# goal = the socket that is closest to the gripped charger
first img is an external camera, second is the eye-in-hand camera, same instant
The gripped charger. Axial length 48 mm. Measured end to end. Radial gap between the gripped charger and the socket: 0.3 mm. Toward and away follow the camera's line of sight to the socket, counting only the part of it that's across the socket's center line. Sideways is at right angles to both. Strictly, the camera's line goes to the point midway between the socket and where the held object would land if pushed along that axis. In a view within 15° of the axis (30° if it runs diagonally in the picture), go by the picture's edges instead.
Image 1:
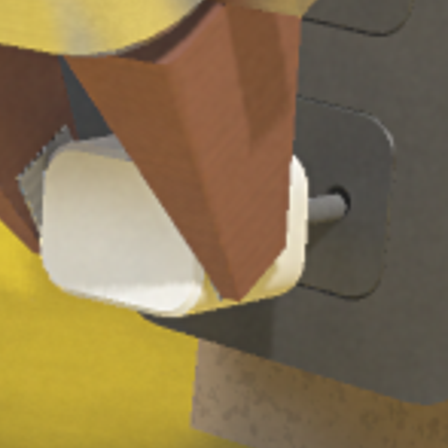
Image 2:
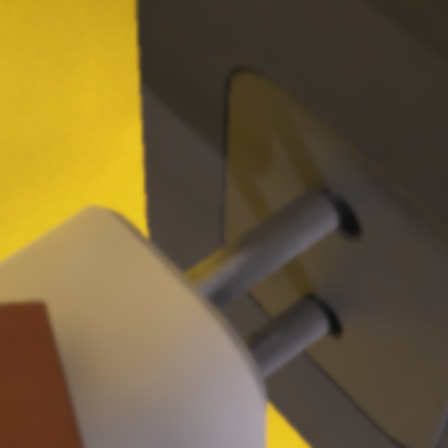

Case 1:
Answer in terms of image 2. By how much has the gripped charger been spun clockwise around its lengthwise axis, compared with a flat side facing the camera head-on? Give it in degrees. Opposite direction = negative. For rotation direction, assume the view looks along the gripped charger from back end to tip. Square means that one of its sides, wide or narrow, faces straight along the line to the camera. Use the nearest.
-25
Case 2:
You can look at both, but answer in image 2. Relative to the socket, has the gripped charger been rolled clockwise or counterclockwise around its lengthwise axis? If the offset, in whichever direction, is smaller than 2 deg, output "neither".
Counterclockwise
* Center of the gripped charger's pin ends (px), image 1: (292, 197)
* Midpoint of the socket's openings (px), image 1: (293, 189)
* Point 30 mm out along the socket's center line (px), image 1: (184, 209)
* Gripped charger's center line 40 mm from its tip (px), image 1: (146, 224)
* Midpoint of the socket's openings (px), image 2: (331, 268)
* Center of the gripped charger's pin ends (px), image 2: (321, 261)
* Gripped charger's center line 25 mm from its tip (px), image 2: (126, 400)
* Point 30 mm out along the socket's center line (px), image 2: (93, 439)
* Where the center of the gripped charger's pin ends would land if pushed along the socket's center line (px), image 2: (322, 260)
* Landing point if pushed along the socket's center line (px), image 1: (293, 197)
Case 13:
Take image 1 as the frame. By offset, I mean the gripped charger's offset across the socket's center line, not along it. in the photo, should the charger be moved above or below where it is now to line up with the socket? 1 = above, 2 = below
1
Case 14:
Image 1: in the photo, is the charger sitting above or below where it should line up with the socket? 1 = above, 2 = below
2
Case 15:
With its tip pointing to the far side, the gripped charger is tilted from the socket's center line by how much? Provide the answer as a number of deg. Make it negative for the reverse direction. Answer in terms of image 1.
0
